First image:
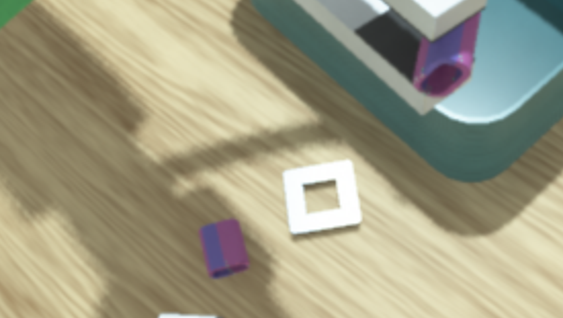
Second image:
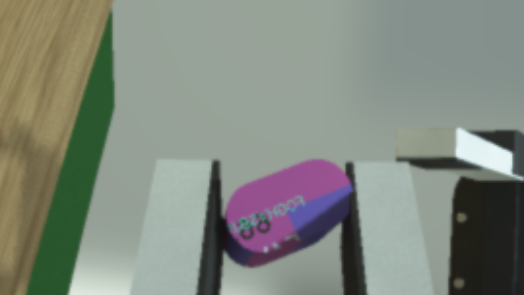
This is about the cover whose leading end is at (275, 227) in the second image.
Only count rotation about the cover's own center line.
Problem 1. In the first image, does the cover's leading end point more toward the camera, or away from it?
Toward
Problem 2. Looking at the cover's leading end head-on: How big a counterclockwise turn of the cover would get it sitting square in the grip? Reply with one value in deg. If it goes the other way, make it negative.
+23.6
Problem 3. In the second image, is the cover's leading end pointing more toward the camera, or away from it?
Away
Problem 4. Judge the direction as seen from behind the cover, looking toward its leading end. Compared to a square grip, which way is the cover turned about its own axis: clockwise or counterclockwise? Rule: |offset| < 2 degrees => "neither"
Counterclockwise
